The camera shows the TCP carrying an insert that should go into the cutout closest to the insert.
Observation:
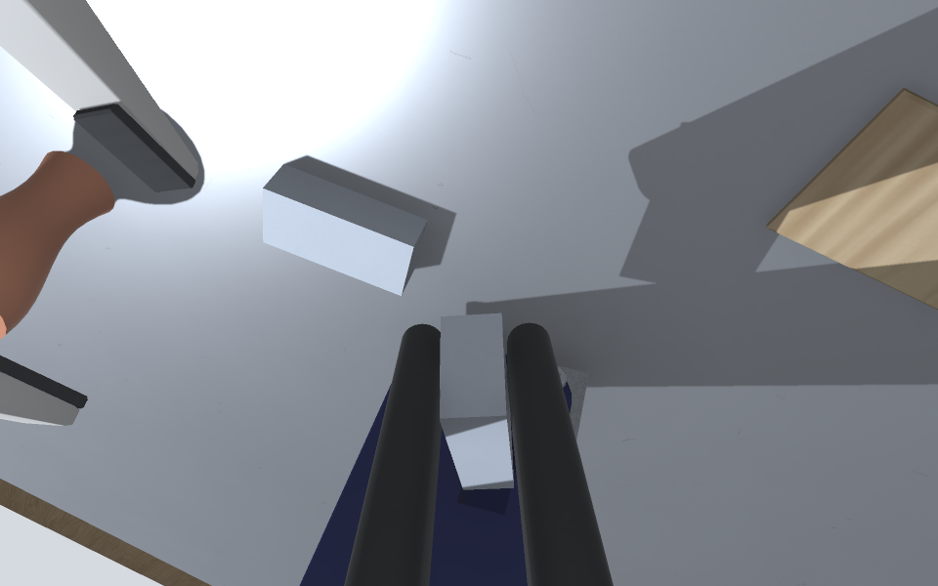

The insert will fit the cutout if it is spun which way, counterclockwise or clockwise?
clockwise

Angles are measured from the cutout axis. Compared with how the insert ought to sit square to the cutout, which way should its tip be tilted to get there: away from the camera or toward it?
Toward it

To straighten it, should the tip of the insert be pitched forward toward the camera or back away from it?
The tip should be pitched forward toward the camera.

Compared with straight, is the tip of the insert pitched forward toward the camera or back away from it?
The tip is pitched back away from the camera.

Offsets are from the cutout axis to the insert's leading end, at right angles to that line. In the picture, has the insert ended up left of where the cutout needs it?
Yes

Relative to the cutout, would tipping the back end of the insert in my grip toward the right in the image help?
Yes
